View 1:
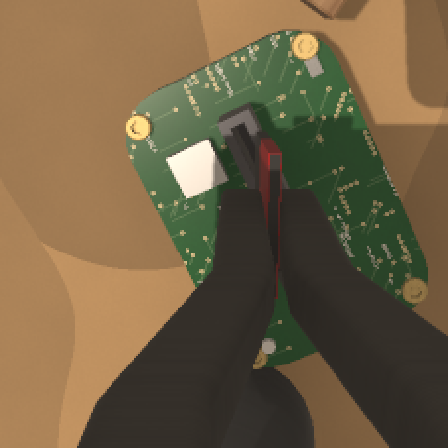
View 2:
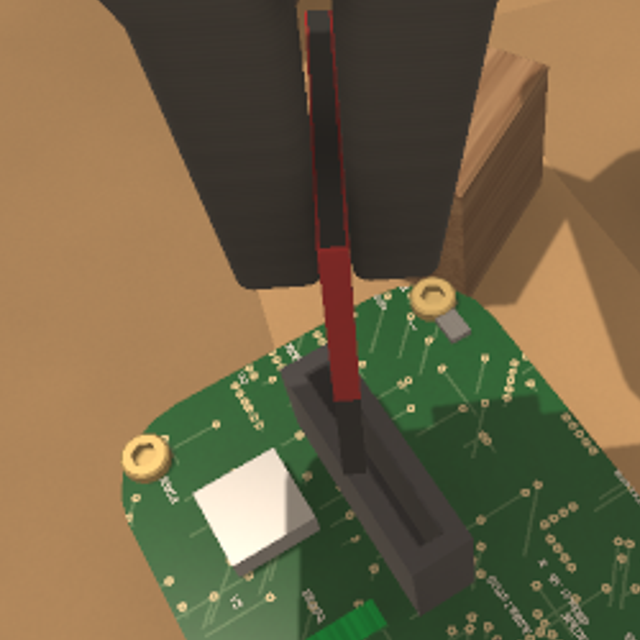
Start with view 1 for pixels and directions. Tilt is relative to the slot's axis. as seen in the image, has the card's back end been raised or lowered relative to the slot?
it's been raised.
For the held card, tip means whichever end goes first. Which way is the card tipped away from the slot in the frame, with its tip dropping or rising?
dropping
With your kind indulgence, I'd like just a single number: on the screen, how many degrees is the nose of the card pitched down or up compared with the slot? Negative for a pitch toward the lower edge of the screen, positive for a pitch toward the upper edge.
-1.9°
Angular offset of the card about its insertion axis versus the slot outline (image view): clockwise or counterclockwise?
clockwise
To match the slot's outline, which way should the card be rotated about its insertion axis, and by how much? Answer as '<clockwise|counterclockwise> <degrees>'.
counterclockwise 26.4
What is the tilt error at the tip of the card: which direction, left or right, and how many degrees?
Left, 4.1°
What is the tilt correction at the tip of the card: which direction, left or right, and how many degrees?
Right, 4.1°
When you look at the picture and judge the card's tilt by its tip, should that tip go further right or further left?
The tip should go further right.
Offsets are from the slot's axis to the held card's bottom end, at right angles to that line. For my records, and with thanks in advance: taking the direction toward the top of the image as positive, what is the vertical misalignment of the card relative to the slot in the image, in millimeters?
+0.8 mm
